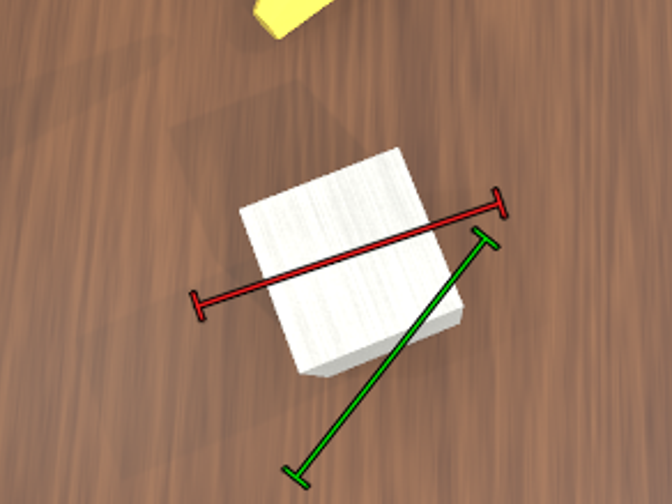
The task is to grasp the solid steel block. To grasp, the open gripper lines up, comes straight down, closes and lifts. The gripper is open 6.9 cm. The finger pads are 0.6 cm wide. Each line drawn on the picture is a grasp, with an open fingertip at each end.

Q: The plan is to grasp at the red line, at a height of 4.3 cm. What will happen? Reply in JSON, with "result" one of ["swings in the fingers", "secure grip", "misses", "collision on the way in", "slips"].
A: {"result": "secure grip"}
